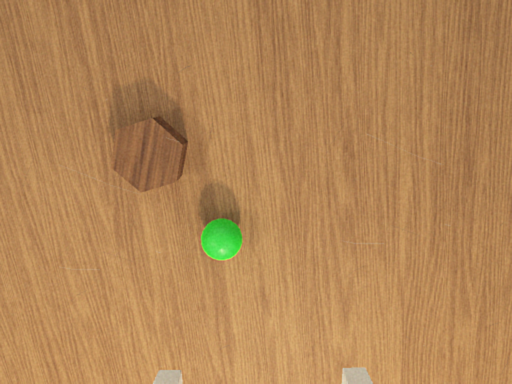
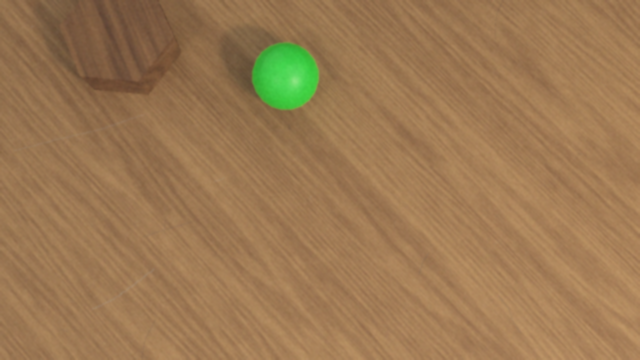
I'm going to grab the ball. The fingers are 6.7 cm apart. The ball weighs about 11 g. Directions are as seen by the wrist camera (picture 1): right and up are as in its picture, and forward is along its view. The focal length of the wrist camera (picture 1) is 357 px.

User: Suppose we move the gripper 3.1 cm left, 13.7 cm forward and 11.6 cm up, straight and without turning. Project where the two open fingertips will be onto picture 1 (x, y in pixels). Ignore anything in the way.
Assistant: (178, 147) and (262, 145)

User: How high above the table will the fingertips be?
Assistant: -0.7 cm

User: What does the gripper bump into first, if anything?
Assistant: The hexagonal block

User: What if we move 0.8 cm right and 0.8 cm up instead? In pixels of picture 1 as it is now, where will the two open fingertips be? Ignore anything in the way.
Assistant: (200, 362) and (359, 360)

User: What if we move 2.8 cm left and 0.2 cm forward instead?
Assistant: (117, 379) and (274, 377)

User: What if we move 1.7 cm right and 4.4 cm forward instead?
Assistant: (229, 338) and (352, 336)

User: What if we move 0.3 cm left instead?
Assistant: (175, 381) and (335, 379)

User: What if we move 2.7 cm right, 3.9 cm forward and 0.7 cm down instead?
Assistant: (248, 354) and (375, 353)

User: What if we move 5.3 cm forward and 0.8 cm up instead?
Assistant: (201, 317) and (319, 316)

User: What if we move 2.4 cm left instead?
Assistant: (125, 381) and (285, 379)
